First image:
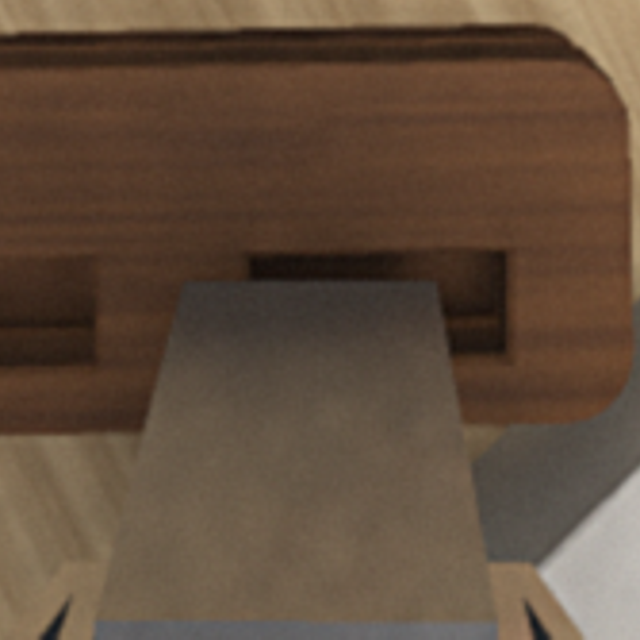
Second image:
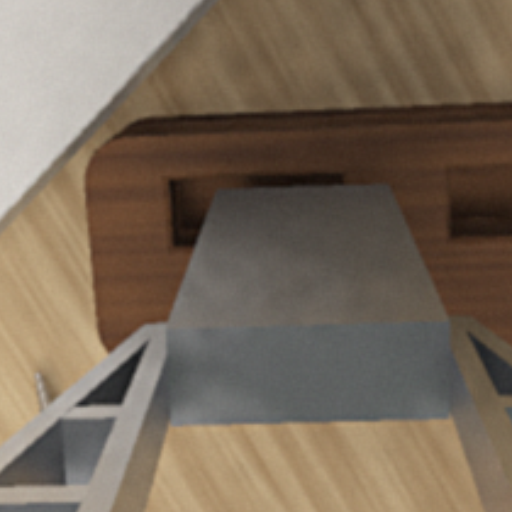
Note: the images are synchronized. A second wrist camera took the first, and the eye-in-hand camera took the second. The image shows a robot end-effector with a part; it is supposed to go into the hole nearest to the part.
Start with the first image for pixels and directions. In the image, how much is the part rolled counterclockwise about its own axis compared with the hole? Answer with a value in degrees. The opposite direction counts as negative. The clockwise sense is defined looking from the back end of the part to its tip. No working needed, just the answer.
-1

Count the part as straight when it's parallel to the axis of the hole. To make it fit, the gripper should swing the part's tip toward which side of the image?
Left
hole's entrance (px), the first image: (379,308)
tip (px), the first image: (309,328)
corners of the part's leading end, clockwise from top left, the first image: (183,281), (435,282), (435,375), (184,374)
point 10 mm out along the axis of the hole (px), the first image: (383,334)
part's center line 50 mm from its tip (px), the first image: (303,502)
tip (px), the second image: (303,217)
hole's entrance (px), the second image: (256,211)
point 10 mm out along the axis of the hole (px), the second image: (253,223)
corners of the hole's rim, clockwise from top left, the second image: (167,180), (343,173), (346,243), (172,249)
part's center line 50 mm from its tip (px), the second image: (305,290)
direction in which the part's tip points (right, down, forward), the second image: [0.02, -0.19, 0.98]
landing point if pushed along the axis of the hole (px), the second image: (304,209)
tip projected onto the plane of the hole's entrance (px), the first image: (309,310)
